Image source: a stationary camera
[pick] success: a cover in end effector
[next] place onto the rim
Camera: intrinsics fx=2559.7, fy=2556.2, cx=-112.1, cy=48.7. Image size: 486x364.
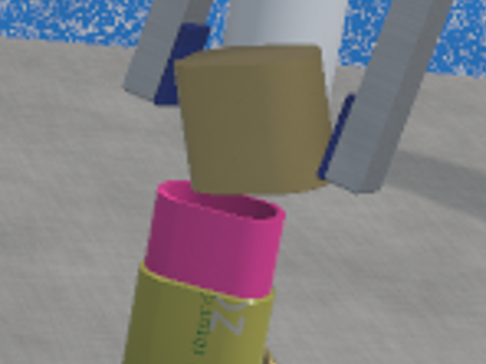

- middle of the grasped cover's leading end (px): (264, 182)
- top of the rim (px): (221, 200)
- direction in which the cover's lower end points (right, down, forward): [0.16, 0.97, 0.16]
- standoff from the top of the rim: 7.8 mm
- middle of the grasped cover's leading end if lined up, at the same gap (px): (226, 172)
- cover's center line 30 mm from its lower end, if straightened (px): (284, 73)
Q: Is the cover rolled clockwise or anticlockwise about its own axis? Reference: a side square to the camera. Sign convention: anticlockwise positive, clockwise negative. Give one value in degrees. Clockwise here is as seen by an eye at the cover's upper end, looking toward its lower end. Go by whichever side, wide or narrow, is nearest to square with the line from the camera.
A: -31
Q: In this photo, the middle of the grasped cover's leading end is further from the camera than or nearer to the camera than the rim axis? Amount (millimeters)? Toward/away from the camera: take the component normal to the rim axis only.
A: Hard to tell from this view: somewhere between 10.0 mm nearer and 2.0 mm further. I'd look again from closer, or from another side.
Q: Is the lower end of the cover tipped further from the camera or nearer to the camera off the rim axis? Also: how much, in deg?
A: nearer, 4°
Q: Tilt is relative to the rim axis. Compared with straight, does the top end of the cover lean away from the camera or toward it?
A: away
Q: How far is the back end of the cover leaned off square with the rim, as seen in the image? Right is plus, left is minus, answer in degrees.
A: -18°
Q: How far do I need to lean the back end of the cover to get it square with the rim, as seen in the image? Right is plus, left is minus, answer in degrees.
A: 18°
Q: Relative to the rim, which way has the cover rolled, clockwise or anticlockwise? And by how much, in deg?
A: clockwise, 14°
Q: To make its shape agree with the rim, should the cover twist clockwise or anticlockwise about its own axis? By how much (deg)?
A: anticlockwise, 14°
